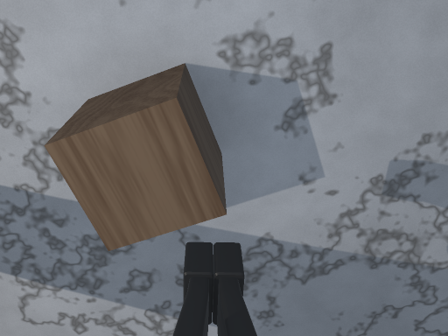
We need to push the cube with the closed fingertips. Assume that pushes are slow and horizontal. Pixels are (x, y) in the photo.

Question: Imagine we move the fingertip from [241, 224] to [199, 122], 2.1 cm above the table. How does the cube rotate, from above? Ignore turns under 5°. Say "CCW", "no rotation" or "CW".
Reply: CCW
